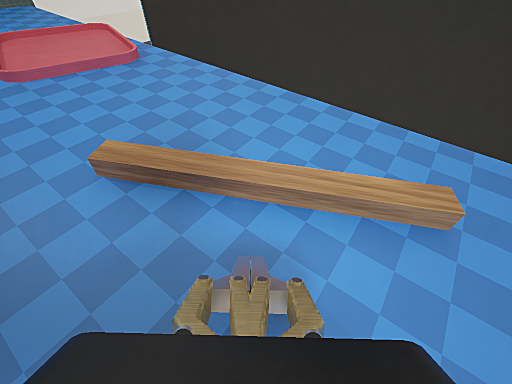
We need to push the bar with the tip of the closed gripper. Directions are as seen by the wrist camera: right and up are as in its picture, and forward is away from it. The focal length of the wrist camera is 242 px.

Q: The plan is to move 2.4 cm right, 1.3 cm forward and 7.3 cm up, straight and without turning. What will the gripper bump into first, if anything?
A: Nothing

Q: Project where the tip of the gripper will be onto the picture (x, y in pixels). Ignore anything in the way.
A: (289, 141)

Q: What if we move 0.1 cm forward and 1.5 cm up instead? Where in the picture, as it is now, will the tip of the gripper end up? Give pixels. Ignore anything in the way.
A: (250, 238)

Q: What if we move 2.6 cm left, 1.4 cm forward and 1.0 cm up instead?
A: (210, 242)

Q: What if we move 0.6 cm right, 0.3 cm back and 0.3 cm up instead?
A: (260, 260)

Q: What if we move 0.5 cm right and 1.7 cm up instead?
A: (258, 236)
